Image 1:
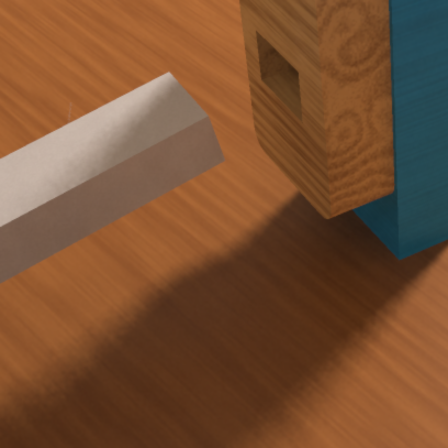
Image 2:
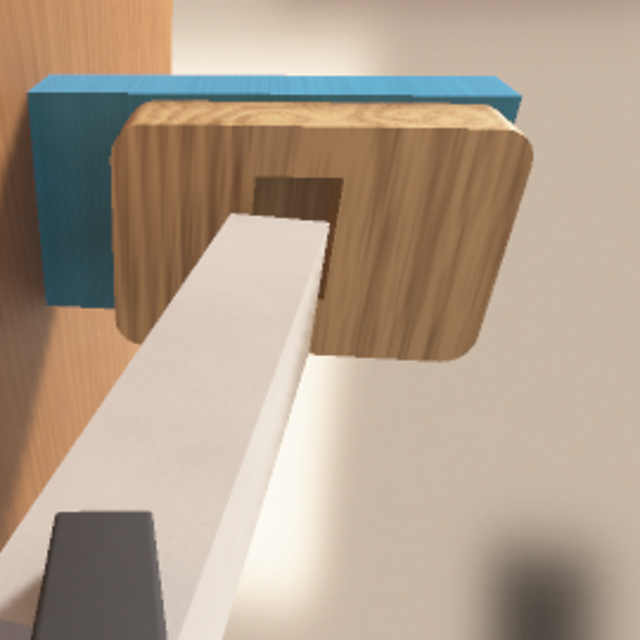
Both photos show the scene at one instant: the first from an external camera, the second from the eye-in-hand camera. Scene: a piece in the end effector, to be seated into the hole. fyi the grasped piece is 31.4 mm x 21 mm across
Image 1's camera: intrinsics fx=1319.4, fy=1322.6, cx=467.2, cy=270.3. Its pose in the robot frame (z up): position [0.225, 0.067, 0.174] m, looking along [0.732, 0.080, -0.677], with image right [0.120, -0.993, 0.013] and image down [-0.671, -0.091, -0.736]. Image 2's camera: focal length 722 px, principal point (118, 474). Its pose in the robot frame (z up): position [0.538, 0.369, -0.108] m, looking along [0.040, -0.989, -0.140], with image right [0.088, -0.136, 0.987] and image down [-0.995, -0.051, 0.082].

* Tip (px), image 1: (197, 115)
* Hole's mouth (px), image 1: (279, 76)
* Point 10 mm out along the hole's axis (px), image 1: (254, 84)
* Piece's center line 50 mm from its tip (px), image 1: (68, 184)
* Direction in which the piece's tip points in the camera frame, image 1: [0.82, -0.50, 0.29]
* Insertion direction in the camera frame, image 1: [0.83, -0.37, 0.42]
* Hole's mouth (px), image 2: (291, 240)
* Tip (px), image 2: (271, 287)
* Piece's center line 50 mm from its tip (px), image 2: (220, 399)
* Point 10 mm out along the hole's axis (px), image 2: (292, 255)
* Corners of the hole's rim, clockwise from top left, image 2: (255, 176), (344, 178), (324, 299), (244, 296)
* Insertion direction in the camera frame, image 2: [0.16, -0.61, 0.77]
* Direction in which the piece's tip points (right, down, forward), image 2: [0.34, -0.59, 0.73]
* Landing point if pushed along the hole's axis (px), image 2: (270, 236)
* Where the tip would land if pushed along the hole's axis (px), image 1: (279, 87)
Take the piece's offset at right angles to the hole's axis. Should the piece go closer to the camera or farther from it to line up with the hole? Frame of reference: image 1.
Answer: Closer
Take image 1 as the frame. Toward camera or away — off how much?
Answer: 4.0 mm away from the camera.
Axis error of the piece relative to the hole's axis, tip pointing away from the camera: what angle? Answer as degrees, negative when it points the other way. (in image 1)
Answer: -6
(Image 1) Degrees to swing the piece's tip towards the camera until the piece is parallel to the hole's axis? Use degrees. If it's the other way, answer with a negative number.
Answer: -6
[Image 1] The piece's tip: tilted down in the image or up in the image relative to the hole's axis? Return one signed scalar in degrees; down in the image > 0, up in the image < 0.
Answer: -8
